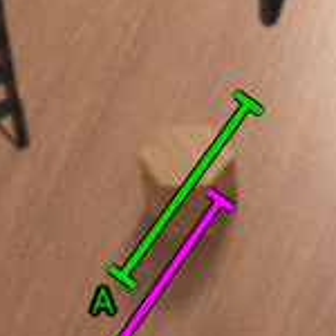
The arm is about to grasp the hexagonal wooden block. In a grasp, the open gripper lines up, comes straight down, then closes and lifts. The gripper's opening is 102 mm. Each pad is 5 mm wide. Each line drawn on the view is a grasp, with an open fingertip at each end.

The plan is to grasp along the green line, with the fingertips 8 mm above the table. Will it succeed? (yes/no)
yes
